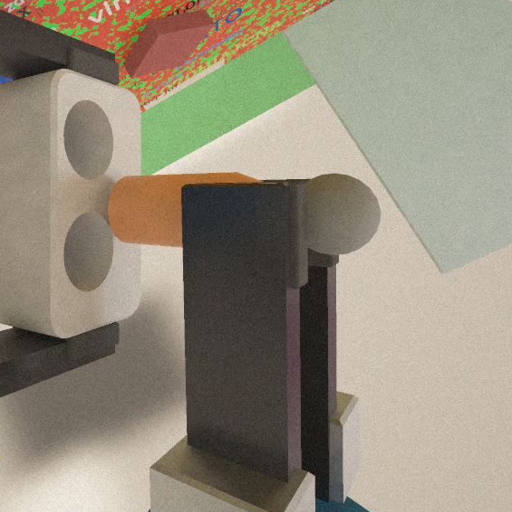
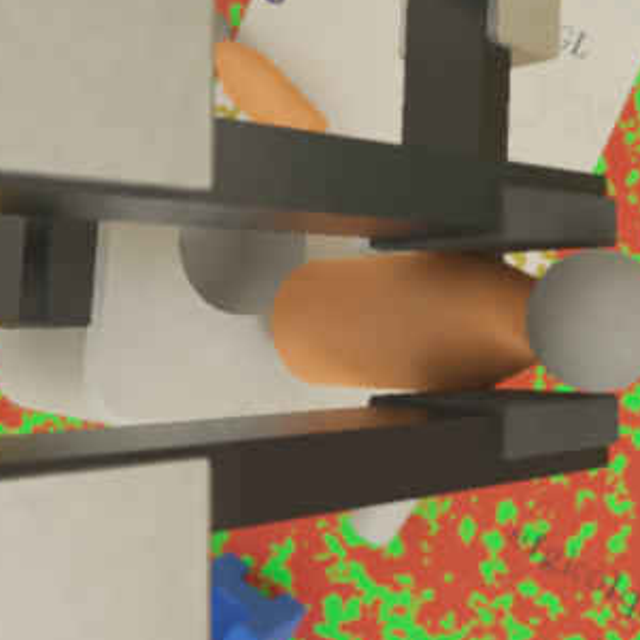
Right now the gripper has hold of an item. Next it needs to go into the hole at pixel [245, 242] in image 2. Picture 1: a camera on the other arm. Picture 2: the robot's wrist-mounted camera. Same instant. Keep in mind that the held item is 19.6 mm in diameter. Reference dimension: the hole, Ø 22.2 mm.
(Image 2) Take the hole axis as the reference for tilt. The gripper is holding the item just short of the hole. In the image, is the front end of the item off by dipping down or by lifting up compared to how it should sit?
down
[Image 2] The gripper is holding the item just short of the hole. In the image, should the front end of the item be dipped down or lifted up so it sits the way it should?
up
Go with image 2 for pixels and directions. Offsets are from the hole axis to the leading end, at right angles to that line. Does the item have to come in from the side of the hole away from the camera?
Yes
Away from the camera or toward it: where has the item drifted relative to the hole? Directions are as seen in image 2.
Away from it
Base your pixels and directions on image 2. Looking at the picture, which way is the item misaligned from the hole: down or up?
Down
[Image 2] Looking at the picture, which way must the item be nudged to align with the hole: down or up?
Up
